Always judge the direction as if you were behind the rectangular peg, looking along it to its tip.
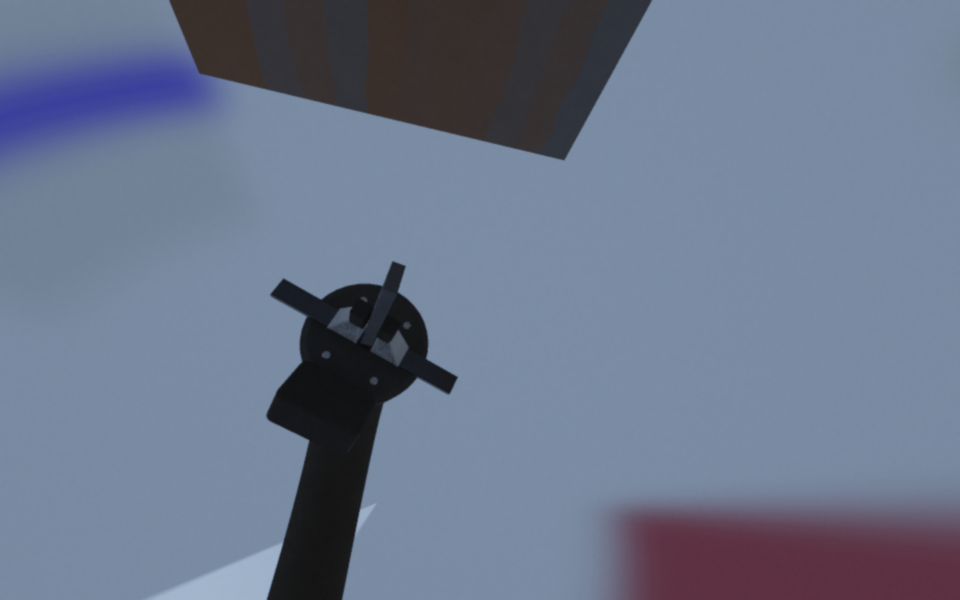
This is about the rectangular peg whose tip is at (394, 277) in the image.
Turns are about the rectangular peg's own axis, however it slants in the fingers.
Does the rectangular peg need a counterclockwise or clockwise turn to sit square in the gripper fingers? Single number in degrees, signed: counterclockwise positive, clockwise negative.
14
